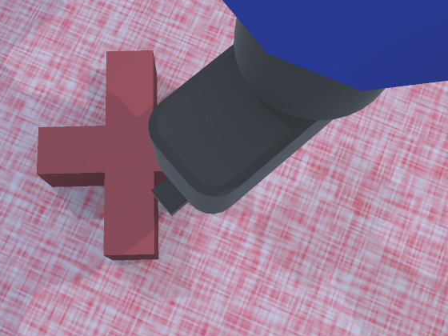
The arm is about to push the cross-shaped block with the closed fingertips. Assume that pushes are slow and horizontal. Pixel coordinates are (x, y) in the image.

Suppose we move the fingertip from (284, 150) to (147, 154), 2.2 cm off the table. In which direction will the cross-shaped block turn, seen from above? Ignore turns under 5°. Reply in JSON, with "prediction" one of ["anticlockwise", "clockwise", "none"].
{"prediction": "none"}
